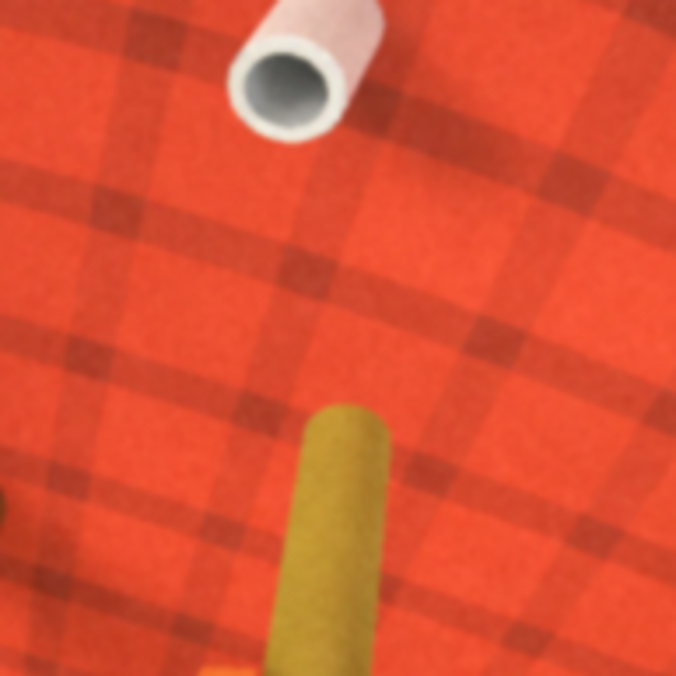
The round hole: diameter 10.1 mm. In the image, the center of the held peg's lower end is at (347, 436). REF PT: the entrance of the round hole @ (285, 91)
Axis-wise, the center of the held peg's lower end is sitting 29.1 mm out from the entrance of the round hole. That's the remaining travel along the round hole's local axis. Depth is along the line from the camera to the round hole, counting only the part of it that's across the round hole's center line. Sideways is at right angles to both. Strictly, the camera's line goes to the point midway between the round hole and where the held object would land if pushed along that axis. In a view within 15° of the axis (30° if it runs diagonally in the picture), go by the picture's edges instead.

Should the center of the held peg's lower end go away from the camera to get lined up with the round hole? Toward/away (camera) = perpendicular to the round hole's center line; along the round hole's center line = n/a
No
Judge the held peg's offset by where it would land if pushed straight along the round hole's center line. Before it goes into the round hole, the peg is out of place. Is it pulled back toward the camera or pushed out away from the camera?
Pushed out
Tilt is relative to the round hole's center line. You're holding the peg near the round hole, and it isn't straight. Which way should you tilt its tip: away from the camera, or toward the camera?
toward
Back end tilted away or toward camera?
toward
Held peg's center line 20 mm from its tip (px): (332, 555)
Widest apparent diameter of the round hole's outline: 87 px
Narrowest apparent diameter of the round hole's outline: 75 px
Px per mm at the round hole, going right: 8.7
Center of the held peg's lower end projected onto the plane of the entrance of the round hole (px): (394, 294)
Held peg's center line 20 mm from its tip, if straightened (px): (307, 563)
